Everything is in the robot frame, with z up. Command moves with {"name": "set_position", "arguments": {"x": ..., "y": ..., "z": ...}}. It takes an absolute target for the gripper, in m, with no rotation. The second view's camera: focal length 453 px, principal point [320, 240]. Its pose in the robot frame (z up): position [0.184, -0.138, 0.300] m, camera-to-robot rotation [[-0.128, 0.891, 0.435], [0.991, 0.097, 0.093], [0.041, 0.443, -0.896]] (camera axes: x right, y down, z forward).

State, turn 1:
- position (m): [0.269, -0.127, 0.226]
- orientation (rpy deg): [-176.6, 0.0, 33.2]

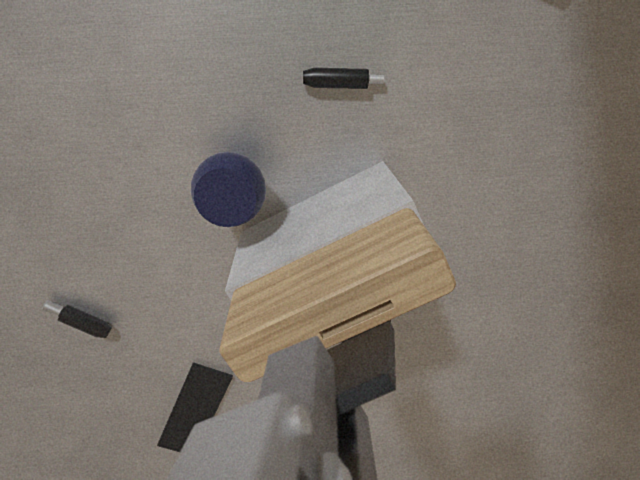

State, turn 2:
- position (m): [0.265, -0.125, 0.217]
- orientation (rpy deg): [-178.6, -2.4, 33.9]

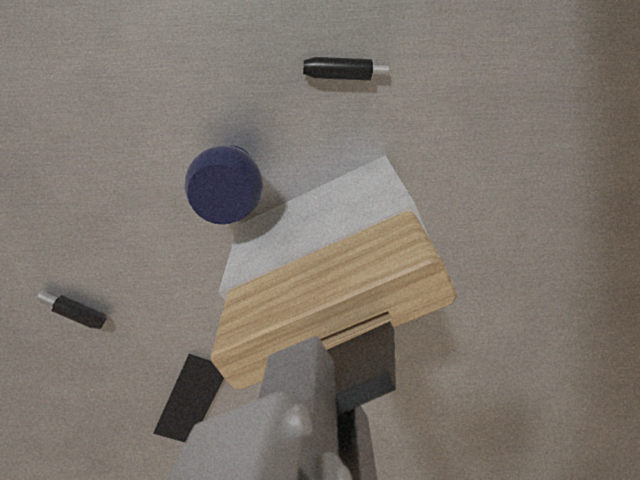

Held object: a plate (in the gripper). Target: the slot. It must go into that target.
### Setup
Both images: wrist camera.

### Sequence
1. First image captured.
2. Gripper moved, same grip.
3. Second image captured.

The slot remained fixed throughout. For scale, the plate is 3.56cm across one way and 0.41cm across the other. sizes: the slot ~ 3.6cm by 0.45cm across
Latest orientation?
[-178.6, -2.4, 33.9]
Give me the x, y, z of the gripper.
[0.265, -0.125, 0.217]
